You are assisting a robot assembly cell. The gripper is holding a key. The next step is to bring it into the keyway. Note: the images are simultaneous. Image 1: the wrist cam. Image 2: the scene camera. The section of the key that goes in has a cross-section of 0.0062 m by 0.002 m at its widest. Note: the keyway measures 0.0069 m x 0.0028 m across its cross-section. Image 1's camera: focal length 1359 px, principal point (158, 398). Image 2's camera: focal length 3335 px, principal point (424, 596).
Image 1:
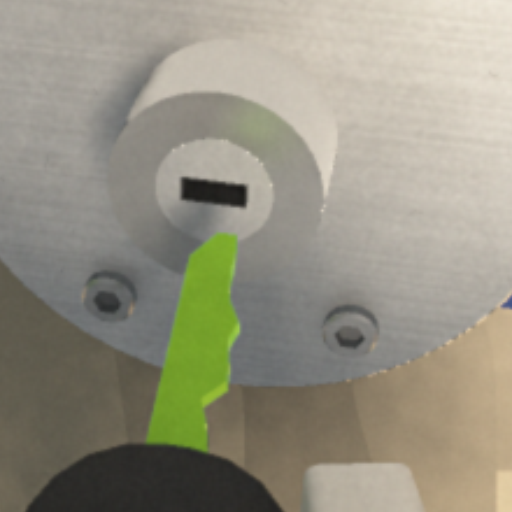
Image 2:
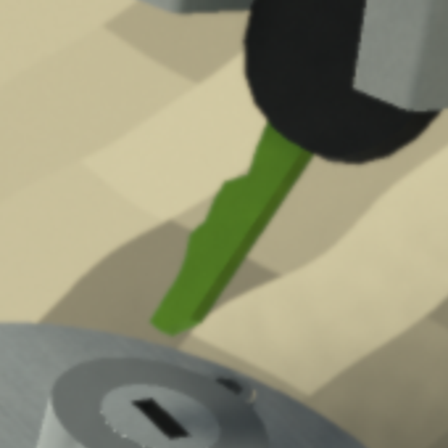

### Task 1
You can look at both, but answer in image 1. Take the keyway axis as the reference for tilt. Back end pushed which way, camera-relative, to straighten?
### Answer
Toward the camera.

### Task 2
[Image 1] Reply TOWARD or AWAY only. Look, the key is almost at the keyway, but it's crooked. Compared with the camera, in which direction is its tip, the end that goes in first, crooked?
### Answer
TOWARD

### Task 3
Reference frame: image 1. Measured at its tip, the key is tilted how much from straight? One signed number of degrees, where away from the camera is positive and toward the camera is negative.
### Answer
-24°

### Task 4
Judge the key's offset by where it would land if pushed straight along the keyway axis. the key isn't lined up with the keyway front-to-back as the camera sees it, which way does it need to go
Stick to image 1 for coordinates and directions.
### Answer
back, away from the camera

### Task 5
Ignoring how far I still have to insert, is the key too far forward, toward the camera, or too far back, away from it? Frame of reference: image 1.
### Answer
It's too far forward.

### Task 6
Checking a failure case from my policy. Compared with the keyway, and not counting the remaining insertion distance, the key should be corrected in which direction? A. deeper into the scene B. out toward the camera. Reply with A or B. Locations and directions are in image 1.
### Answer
A

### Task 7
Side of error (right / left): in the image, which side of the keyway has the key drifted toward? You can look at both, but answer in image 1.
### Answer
Right
